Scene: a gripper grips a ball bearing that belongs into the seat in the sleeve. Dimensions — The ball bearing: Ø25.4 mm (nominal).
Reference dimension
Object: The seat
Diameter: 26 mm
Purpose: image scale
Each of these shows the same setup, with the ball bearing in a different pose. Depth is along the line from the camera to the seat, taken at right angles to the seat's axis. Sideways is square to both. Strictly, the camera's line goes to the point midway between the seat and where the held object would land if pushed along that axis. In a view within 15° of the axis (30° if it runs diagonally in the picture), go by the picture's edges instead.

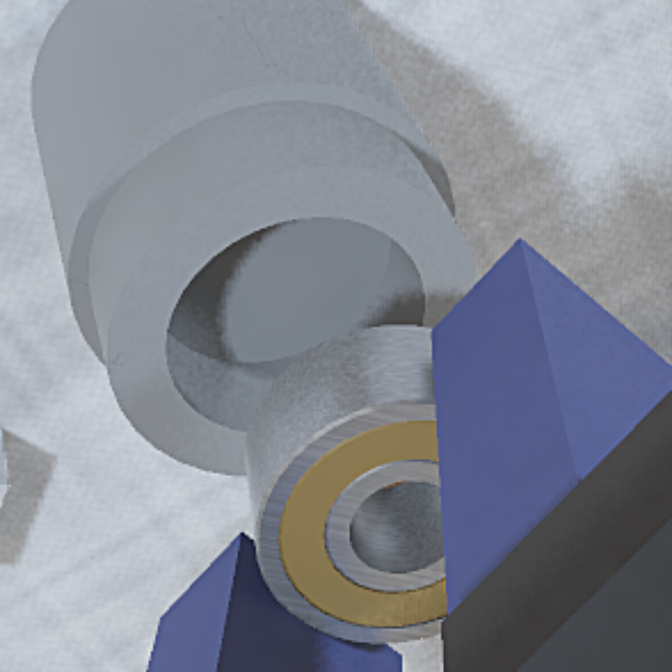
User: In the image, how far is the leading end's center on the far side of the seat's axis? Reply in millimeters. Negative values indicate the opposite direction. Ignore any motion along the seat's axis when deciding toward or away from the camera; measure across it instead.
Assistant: 4

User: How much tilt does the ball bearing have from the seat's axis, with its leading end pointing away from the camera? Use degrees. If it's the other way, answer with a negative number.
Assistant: 8

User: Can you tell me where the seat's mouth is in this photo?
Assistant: (298, 329)

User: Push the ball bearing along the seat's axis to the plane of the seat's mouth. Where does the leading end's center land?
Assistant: (340, 345)

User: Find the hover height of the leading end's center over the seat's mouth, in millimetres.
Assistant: 15 mm

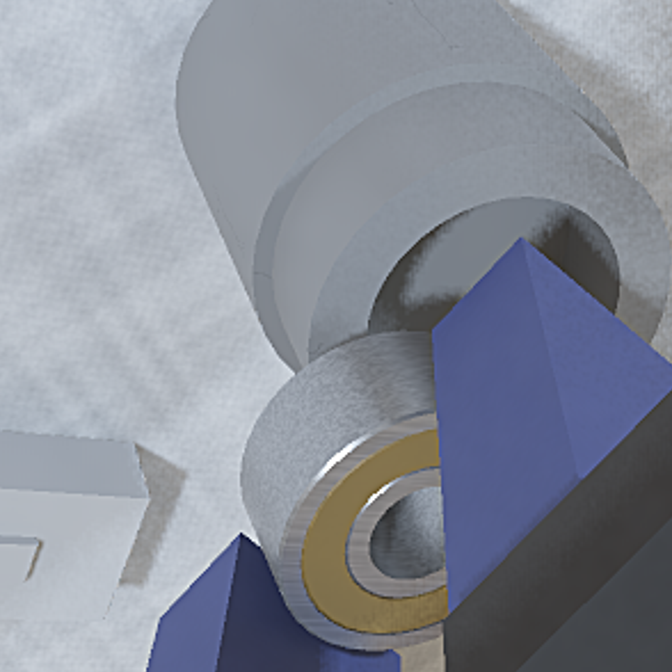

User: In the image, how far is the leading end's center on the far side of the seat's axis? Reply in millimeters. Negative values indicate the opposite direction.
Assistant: 1

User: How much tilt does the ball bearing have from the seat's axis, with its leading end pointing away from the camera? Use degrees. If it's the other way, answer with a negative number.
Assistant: 1

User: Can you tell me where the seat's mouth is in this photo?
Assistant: (496, 315)

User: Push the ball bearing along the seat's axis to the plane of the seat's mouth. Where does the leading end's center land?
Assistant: (354, 407)

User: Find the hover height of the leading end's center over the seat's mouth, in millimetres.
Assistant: 6 mm

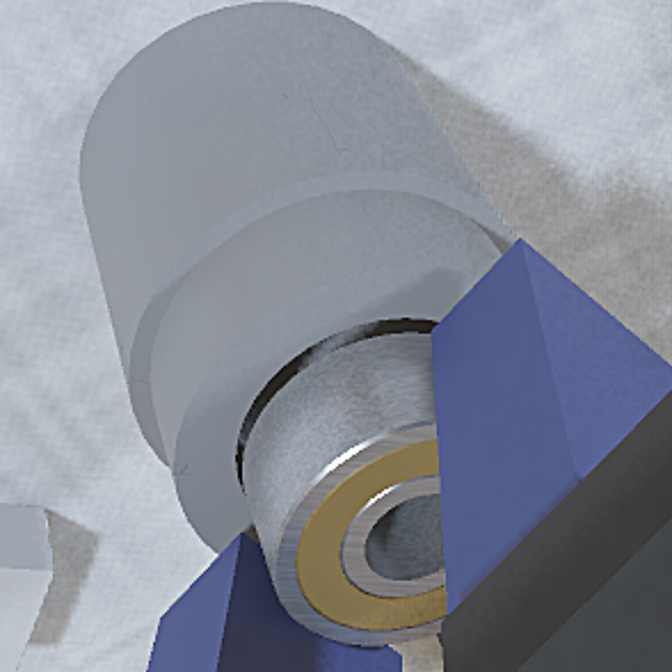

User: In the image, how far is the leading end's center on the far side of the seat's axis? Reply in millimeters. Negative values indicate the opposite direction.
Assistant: 0

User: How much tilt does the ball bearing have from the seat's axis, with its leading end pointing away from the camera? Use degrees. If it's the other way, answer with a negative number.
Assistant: 0

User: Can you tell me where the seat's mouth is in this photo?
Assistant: (375, 433)

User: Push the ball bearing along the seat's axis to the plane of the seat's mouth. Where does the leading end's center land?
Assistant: (373, 432)

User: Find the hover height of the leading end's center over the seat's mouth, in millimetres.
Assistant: 2 mm

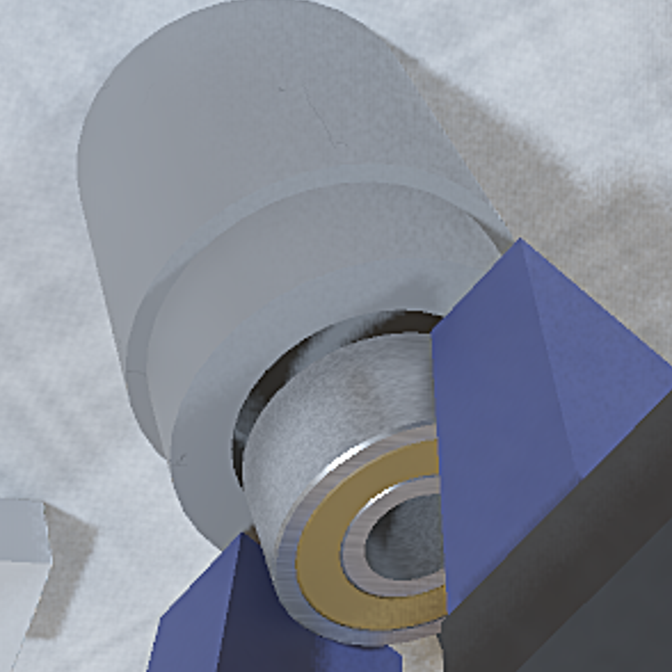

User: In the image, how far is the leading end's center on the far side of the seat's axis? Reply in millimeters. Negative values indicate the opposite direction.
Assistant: 0

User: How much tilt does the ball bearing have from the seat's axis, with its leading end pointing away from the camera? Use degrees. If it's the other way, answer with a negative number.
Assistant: 0

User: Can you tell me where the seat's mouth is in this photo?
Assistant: (370, 425)

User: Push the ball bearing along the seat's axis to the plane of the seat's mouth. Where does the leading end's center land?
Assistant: (370, 425)

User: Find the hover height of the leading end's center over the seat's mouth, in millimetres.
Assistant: 3 mm

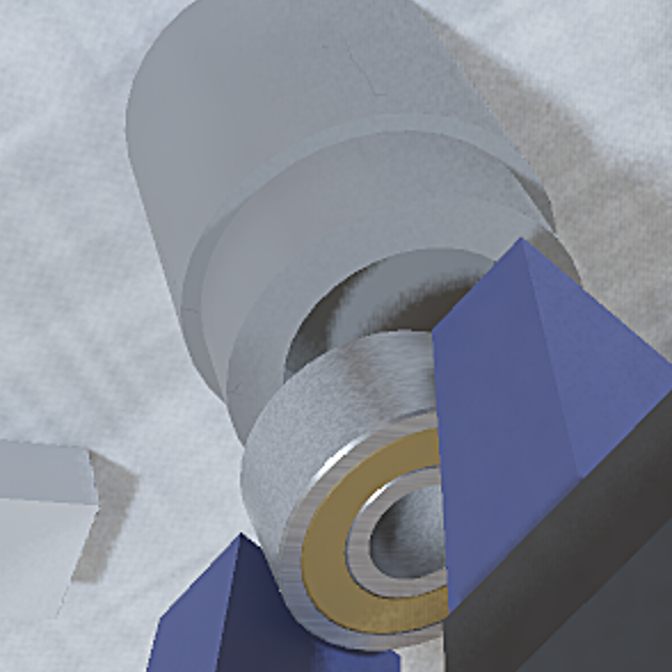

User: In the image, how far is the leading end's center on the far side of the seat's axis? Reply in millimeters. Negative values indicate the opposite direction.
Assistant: -3

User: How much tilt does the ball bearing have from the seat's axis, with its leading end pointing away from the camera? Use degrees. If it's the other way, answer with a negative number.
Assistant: 3

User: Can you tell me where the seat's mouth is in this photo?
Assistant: (411, 357)

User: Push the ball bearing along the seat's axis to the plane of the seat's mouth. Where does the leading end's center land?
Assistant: (340, 370)

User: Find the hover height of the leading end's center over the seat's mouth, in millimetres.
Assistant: 12 mm

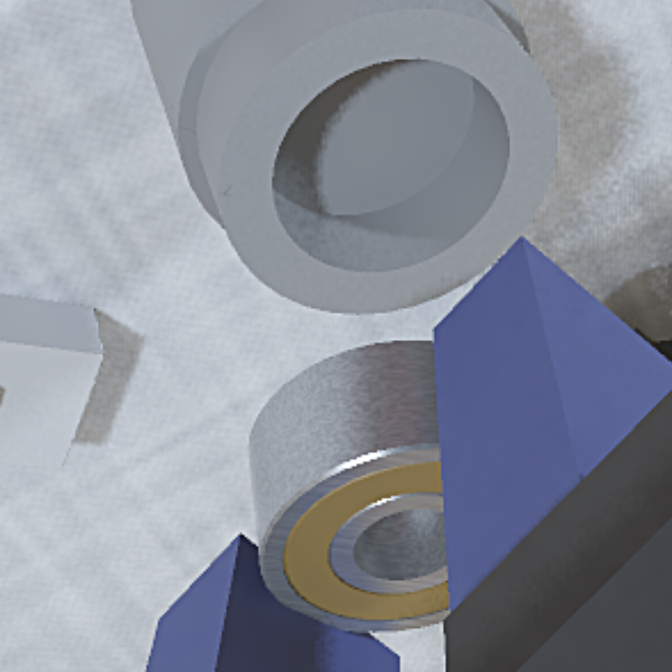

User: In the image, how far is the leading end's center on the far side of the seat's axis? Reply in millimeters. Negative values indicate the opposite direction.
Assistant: 6

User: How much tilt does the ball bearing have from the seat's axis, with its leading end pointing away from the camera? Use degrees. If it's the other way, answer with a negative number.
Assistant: -5

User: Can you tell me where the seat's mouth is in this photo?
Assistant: (393, 169)

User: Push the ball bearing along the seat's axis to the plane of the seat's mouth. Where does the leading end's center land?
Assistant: (311, 259)

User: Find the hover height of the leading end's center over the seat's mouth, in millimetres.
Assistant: 29 mm

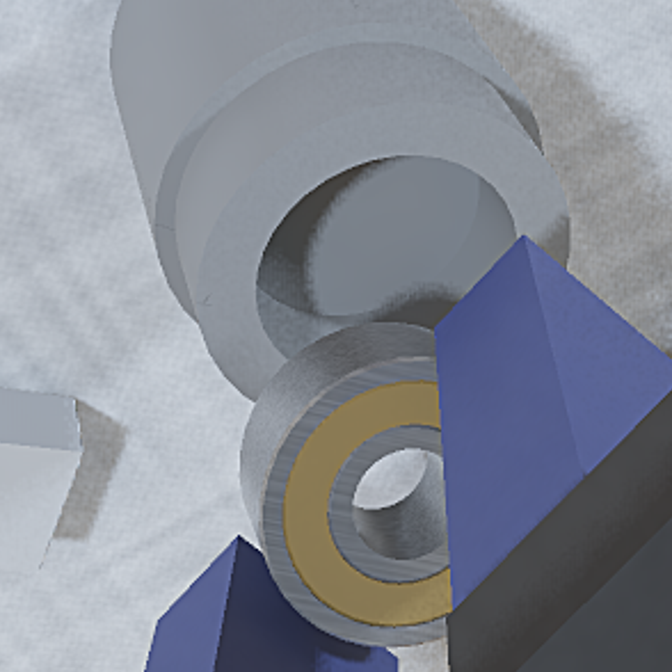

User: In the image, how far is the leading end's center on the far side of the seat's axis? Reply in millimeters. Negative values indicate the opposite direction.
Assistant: 9

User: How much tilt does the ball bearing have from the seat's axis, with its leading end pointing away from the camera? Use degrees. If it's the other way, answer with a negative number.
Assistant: 21

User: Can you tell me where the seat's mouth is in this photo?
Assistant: (389, 273)

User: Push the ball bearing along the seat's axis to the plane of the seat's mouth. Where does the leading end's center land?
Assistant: (344, 377)

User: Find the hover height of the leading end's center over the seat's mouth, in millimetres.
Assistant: 12 mm
